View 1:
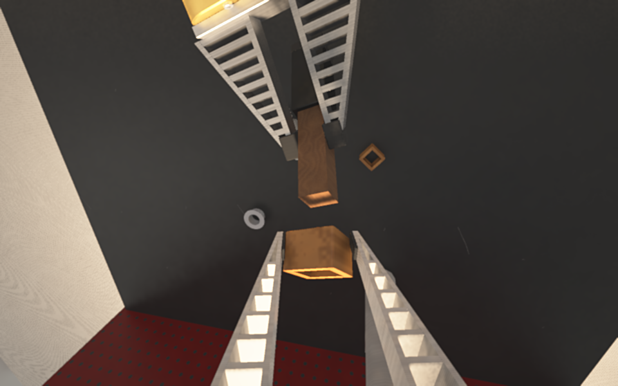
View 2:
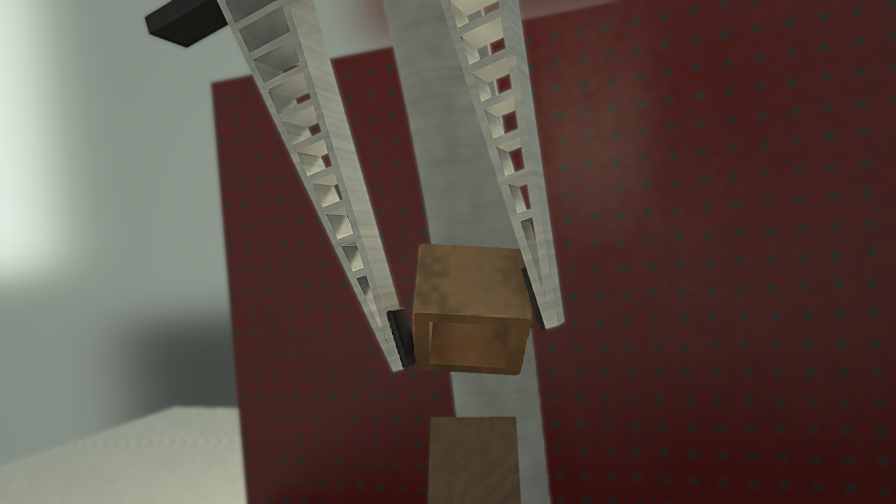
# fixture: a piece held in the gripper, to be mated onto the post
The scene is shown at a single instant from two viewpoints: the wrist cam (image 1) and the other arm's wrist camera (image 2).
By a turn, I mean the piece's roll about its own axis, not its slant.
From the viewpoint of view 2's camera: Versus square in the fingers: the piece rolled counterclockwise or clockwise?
clockwise
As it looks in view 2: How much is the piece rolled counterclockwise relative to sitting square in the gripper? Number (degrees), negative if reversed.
-29
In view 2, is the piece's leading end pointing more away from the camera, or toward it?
toward
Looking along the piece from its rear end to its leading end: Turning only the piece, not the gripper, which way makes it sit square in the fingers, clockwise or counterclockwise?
clockwise
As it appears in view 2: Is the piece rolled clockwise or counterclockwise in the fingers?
clockwise
